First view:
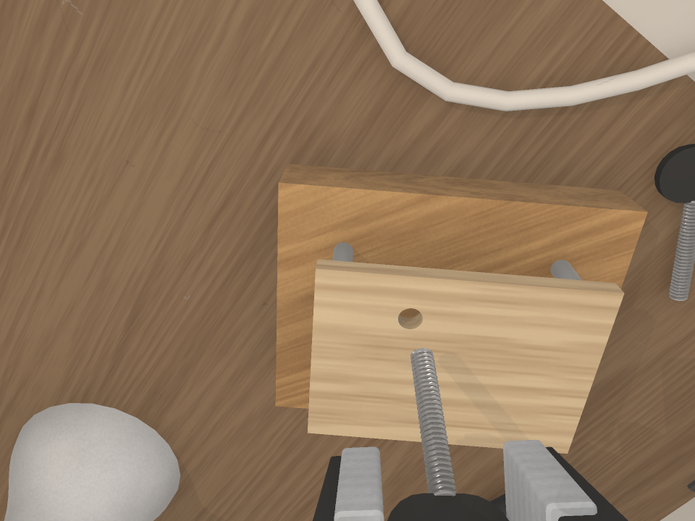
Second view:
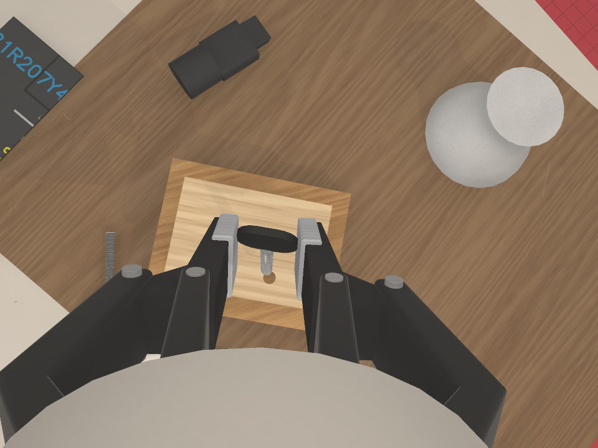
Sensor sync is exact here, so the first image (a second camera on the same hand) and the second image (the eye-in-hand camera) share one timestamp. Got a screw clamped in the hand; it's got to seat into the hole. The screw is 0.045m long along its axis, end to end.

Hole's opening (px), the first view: [410, 318]
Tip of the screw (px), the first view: [421, 354]
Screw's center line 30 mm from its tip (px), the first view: [442, 496]
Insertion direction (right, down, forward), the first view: [0.04, -0.45, 0.89]
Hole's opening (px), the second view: [269, 277]
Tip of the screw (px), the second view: [266, 269]
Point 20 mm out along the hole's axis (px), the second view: [271, 278]
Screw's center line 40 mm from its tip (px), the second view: [267, 237]
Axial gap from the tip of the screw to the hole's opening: 8.8 mm
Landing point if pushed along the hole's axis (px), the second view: [265, 269]
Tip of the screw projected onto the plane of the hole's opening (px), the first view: [418, 331]
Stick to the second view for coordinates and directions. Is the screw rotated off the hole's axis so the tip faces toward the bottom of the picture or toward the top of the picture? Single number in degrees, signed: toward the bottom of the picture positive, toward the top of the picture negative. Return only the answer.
17
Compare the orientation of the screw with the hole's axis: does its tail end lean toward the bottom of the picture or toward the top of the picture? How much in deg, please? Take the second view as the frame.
Up, 17°
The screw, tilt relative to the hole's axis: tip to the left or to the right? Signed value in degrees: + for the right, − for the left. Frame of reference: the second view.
1
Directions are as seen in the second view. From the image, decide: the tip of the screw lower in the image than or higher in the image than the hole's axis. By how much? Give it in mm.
Higher, 3.5 mm
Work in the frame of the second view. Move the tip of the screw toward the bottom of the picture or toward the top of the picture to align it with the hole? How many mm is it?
Down, 3.5 mm
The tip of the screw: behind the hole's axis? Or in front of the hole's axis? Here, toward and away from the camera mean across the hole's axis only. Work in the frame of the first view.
Behind
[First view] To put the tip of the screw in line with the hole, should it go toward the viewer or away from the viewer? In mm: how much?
Toward, 3.6 mm
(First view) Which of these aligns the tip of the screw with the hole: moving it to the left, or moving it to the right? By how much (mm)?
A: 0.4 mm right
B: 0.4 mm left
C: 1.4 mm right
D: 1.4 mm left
D
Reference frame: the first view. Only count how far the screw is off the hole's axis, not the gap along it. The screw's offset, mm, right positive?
1.4 mm
